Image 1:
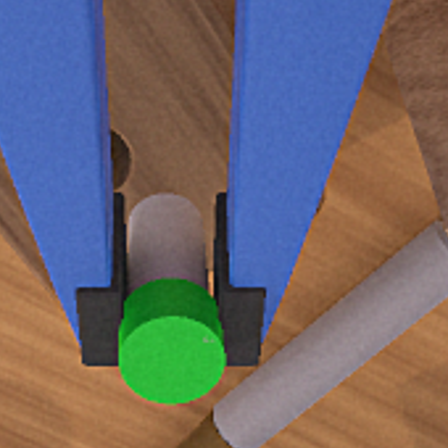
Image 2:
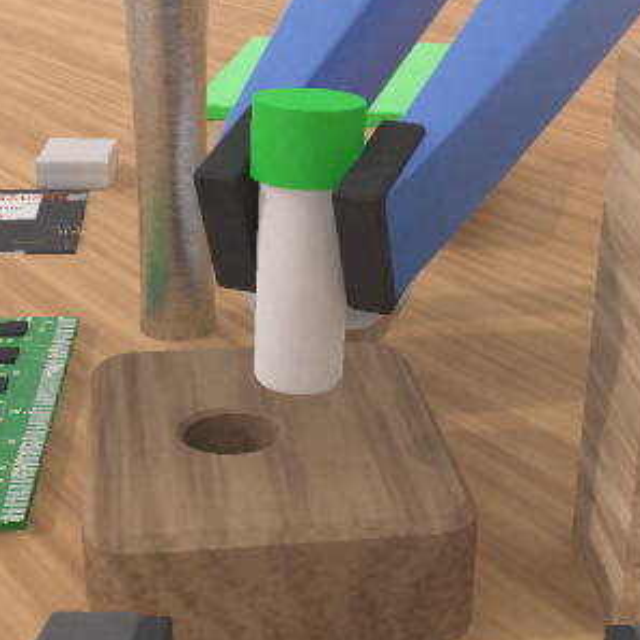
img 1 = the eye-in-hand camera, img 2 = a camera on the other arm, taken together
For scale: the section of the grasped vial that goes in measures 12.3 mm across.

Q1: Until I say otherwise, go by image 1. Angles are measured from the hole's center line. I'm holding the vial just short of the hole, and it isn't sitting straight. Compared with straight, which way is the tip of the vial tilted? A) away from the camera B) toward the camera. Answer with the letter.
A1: A
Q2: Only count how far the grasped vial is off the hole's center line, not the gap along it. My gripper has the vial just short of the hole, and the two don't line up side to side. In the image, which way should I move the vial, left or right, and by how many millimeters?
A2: Left, 13.3 mm
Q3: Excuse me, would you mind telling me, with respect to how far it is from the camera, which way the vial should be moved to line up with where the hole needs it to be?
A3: Nearer the camera
